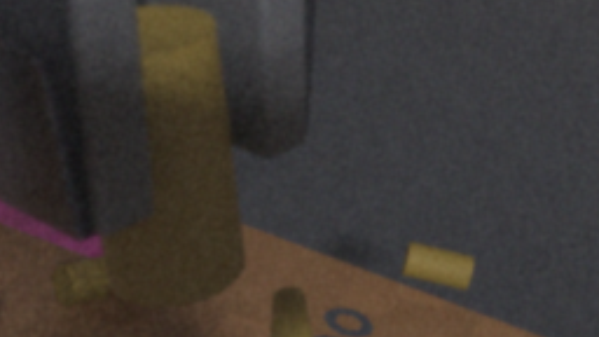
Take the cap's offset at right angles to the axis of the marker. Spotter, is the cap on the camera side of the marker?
No
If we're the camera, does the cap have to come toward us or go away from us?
toward us
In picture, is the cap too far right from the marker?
No
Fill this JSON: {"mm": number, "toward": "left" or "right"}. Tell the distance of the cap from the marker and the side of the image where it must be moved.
{"mm": 12, "toward": "right"}
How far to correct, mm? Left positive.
-12 mm
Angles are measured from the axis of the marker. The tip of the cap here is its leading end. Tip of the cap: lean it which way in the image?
Left
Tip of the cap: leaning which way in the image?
Right
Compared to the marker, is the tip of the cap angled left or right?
Right.
